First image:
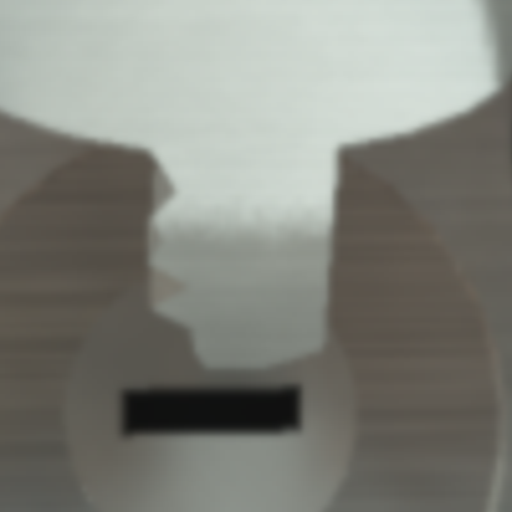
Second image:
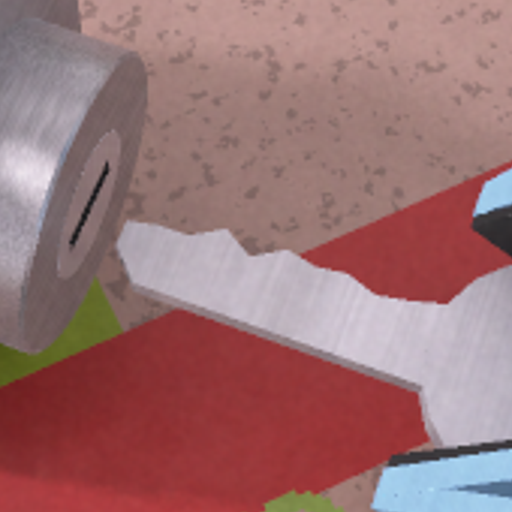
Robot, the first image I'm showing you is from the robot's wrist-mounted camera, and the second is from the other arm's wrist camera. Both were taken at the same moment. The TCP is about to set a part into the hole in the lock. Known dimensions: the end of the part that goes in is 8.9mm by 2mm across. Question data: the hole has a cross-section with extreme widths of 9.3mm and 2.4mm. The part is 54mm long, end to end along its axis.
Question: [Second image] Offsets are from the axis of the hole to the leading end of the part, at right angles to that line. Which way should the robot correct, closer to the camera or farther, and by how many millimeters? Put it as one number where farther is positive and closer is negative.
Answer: -1.3 mm
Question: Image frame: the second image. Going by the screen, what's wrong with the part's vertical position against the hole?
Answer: It's low
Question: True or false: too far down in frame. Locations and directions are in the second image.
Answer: True
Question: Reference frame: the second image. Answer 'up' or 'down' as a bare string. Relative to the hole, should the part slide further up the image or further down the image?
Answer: up
